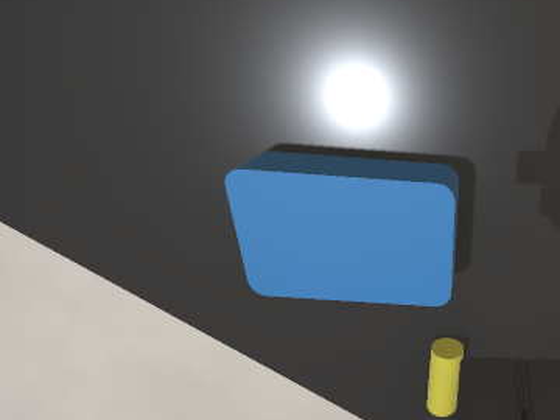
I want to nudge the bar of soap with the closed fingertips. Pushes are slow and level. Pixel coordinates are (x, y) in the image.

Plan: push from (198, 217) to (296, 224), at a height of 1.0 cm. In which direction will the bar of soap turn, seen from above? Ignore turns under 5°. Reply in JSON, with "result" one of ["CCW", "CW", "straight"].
{"result": "straight"}
